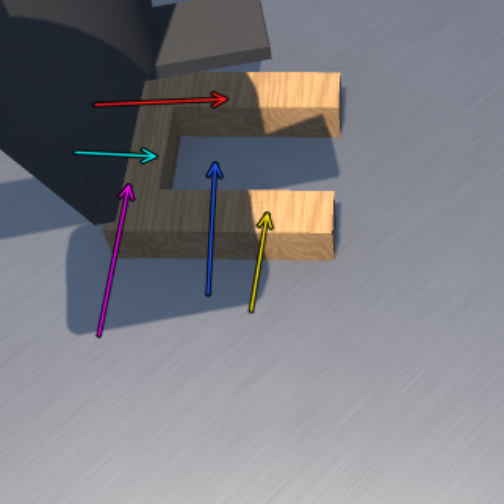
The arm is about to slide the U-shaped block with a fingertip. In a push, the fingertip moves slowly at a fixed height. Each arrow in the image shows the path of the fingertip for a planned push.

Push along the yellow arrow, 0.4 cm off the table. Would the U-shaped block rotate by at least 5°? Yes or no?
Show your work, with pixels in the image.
The push goes from (251, 311) to (267, 214).
In the image, it goes mostly up.
The center of mass is at (214, 161). Projected to the push's height, it's at (216, 170).
The push's line passes right of the center of mass.
Pushing up, right of the center of mass, turns it counterclockwise.
Answer: Yes
